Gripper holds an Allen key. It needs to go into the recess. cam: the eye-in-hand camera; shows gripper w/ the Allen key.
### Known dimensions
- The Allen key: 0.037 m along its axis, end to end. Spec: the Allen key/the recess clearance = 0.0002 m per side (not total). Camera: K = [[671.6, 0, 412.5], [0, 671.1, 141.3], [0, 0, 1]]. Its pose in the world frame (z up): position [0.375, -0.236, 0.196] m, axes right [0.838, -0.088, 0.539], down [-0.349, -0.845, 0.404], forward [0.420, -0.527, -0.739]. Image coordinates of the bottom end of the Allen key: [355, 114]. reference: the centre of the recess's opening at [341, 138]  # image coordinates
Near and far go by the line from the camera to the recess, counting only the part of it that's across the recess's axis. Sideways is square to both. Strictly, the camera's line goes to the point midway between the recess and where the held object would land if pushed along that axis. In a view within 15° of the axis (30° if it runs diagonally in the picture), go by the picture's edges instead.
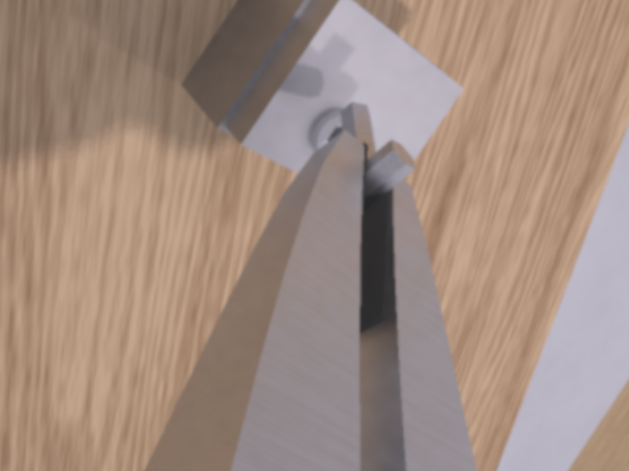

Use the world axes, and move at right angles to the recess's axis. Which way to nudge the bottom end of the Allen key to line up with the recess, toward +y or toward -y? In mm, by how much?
-y, 10 mm

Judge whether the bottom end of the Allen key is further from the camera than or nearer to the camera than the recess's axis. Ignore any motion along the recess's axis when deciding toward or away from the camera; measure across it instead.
nearer

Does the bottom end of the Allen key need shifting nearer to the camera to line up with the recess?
no
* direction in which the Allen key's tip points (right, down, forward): [-0.13, -0.52, 0.85]
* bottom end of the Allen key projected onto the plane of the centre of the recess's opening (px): [341, 103]

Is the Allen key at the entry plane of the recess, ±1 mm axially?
no
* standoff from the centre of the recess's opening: 8 mm

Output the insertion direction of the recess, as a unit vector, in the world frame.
[0.00, 0.00, -1.00]
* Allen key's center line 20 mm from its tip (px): [361, 155]

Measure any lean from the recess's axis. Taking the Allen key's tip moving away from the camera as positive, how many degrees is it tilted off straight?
15°

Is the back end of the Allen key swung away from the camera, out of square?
No

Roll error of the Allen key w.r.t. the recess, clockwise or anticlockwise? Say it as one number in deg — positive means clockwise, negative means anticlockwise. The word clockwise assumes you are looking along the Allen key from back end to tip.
+5

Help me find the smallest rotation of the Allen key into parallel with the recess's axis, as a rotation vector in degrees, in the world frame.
[0, 25, 0]
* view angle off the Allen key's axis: 29 deg

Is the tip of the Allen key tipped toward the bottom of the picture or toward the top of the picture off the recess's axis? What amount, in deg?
up, 21 deg
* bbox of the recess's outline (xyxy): [327, 126, 354, 151]
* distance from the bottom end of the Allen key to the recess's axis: 11 mm
